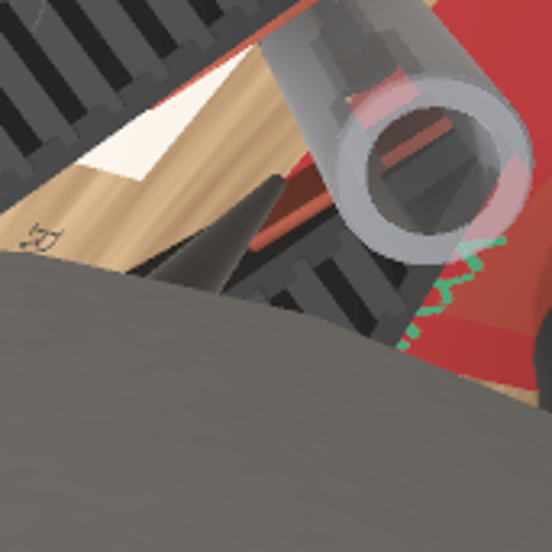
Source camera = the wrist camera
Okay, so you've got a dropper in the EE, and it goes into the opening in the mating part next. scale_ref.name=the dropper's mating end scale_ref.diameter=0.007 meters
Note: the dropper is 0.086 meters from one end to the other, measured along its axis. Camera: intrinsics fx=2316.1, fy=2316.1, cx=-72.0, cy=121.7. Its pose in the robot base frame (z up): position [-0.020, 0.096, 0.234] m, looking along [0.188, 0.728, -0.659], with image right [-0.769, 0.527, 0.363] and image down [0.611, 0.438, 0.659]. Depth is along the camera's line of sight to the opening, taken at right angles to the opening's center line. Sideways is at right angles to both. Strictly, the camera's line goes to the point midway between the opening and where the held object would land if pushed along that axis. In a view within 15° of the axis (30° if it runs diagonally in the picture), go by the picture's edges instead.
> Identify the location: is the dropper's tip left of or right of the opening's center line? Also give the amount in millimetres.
11 mm left
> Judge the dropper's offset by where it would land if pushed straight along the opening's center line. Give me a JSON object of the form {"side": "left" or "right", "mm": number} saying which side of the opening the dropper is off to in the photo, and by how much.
{"side": "left", "mm": 11}
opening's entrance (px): (432, 171)
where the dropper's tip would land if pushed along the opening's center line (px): (276, 181)
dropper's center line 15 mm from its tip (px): (223, 243)
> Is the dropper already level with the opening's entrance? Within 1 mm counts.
yes
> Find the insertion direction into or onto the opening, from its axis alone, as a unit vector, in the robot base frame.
[0.00, 0.60, -0.80]
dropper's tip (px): (276, 182)
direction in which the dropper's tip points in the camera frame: [0.38, -0.26, 0.89]
